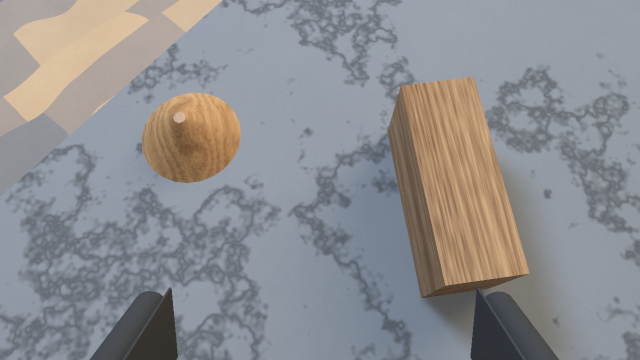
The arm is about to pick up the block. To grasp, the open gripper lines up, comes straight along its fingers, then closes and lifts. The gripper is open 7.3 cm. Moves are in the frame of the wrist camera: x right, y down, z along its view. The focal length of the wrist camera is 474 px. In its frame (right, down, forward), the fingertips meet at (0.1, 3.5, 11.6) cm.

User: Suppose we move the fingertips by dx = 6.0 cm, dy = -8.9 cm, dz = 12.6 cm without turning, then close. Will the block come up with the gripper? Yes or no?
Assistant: Yes

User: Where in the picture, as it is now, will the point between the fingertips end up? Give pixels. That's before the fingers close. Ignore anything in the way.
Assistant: (438, 73)

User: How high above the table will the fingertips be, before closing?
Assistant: 4.9 cm

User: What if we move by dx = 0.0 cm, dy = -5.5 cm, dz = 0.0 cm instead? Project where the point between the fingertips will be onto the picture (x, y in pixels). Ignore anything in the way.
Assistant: (323, 98)

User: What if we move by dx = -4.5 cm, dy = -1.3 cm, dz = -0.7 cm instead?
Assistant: (128, 275)

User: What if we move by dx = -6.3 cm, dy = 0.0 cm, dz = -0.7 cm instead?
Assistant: (47, 332)

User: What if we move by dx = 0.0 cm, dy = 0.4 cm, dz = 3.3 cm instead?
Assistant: (322, 304)
